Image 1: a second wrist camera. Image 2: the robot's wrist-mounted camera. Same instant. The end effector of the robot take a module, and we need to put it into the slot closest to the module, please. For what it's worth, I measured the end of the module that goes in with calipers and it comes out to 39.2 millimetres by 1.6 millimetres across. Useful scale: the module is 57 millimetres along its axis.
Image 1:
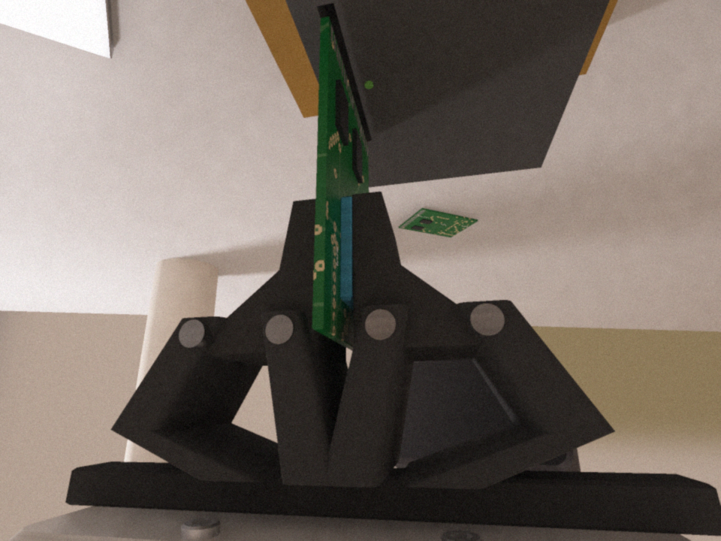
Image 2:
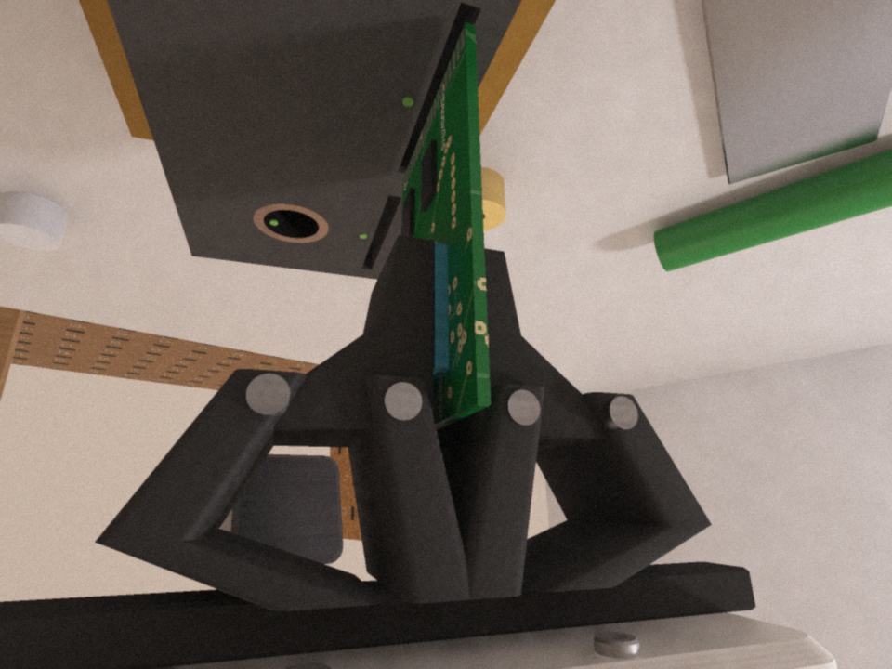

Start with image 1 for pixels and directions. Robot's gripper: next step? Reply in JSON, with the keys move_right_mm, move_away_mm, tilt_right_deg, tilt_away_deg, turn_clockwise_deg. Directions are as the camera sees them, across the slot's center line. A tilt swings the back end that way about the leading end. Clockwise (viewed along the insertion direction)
{"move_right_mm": 0.2, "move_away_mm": 0.2, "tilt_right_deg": 0, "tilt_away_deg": 0, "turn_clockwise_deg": 0}
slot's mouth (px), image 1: [350, 87]
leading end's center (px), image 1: [349, 94]
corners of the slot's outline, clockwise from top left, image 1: [316, 6], [333, 2], [372, 140], [360, 142]
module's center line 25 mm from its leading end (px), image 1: [349, 191]
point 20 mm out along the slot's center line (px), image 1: [350, 162]
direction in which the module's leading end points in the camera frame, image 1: [-0.01, -0.95, 0.32]
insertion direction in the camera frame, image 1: [-0.01, -0.95, 0.32]
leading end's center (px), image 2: [431, 116]
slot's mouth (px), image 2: [431, 106]
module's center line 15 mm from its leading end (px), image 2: [432, 185]
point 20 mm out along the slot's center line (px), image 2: [431, 198]
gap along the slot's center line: 2 mm
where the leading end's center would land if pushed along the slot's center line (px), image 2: [431, 107]
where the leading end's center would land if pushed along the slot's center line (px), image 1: [349, 86]

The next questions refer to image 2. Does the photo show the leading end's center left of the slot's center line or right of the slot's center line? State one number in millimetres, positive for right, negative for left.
0
